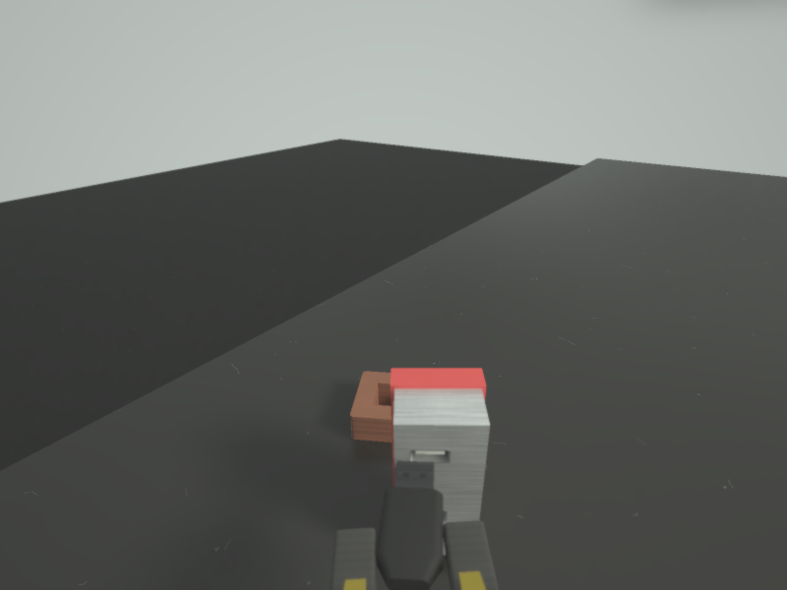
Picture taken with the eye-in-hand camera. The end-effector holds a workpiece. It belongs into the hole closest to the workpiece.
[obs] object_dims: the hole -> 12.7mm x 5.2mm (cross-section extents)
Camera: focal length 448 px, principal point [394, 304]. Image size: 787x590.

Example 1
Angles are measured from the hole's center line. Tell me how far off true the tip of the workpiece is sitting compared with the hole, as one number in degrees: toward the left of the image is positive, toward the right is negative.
-4.1°
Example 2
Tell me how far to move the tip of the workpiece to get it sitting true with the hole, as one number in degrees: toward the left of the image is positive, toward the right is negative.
4.1°
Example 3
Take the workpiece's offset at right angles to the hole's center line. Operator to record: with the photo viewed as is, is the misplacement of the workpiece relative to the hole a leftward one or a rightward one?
Leftward
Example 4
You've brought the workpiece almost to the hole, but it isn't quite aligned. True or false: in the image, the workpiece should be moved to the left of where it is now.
False
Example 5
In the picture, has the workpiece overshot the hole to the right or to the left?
It has overshot to the left.
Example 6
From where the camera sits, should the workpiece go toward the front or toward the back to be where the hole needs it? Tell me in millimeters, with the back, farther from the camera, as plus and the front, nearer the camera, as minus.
-1 mm
